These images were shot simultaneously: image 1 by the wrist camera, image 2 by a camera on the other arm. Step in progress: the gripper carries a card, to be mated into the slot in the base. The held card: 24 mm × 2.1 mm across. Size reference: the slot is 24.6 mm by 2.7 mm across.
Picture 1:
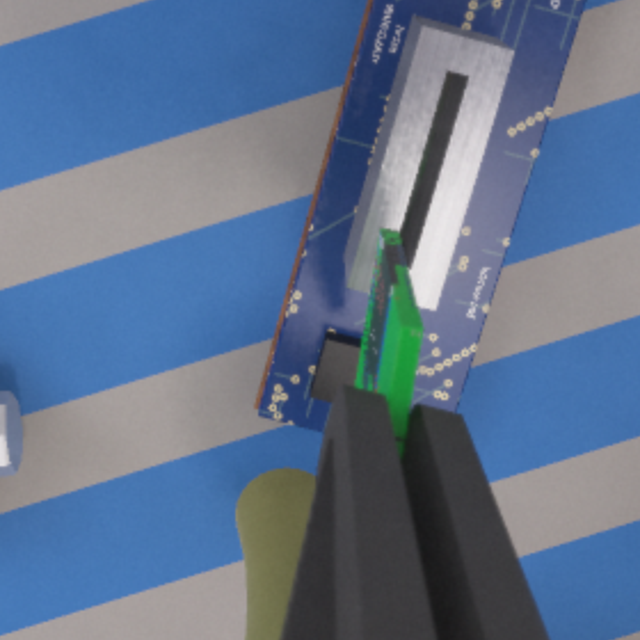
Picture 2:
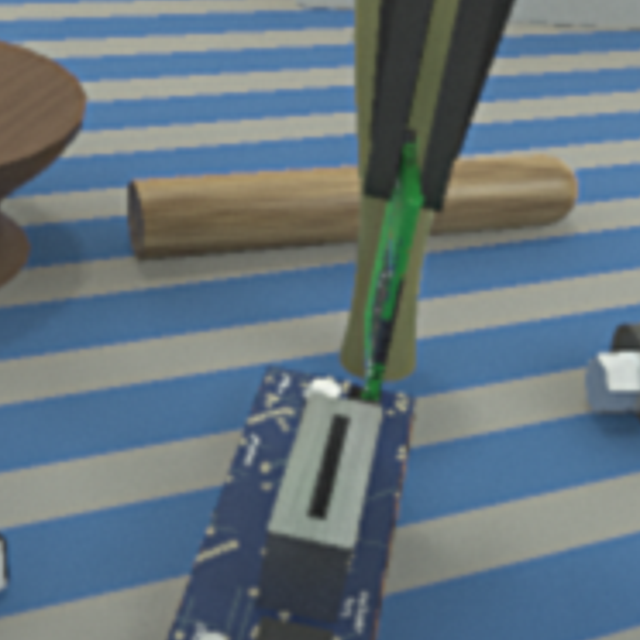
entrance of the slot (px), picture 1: (429, 171)
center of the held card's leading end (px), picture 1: (373, 327)
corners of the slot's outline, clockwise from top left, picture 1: (447, 70), (469, 76), (411, 269), (389, 264)
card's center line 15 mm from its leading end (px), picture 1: (380, 378)
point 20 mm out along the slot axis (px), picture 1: (447, 215)
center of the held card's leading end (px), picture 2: (371, 355)
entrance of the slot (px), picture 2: (329, 464)
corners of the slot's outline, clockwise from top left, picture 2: (333, 413), (351, 417), (325, 521), (305, 516)
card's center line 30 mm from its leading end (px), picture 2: (408, 175)
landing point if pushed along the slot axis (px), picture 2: (362, 397)
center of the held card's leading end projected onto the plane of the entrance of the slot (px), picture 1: (370, 304)
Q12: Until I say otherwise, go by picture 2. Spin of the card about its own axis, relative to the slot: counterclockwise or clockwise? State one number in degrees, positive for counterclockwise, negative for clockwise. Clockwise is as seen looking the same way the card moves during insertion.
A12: +7
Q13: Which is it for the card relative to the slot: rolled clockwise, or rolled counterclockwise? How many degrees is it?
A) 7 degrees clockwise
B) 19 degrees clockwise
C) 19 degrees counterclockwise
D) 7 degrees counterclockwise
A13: D
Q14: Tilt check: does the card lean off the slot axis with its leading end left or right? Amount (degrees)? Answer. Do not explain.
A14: 0 degrees
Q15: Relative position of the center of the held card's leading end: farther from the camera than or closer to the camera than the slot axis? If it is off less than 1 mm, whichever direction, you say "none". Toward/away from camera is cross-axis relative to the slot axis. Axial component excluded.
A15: farther
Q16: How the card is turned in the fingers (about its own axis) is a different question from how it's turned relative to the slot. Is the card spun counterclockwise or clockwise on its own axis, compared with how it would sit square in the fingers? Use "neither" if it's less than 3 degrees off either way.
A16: counterclockwise
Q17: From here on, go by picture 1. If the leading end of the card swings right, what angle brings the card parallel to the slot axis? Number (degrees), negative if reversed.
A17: 0
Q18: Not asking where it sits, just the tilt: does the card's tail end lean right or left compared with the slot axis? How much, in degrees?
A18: 0 degrees
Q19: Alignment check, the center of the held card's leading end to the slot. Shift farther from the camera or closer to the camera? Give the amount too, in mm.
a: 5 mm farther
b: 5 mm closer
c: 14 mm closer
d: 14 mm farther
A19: c
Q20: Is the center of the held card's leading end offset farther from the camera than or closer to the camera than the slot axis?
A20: farther
